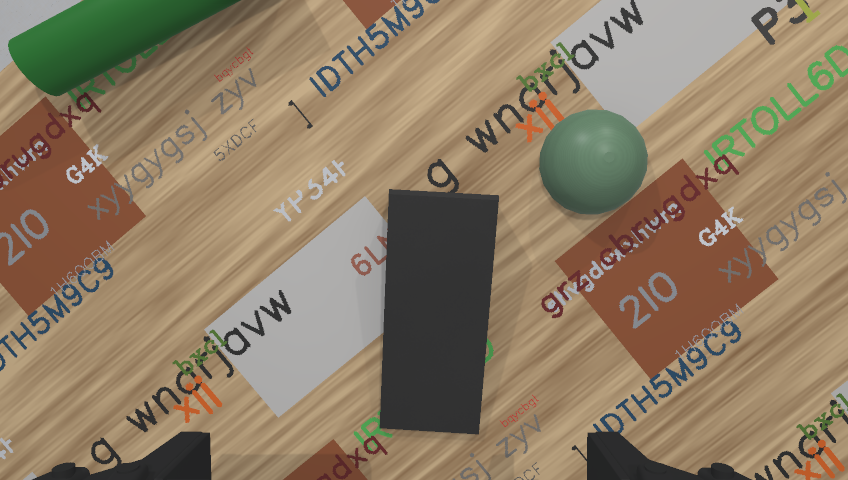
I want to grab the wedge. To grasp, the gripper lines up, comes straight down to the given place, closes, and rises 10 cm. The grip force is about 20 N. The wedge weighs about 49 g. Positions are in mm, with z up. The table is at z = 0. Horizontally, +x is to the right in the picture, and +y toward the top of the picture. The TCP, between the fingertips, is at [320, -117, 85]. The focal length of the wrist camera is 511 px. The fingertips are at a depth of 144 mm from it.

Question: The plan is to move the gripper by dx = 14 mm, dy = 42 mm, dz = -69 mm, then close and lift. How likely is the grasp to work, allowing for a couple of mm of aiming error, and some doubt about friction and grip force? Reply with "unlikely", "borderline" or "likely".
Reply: borderline

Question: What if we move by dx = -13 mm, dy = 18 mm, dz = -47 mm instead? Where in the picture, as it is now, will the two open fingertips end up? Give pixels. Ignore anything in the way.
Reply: [229, 356] and [514, 355]

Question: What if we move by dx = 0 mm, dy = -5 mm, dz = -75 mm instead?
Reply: [287, 390] and [533, 390]

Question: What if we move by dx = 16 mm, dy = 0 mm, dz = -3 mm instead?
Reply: [272, 460] and [640, 460]

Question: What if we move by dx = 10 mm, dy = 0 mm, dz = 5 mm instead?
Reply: [240, 474] and [630, 475]

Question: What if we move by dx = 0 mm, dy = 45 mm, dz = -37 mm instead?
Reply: [254, 287] and [556, 286]

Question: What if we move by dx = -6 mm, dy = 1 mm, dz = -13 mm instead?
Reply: [209, 442] and [552, 442]
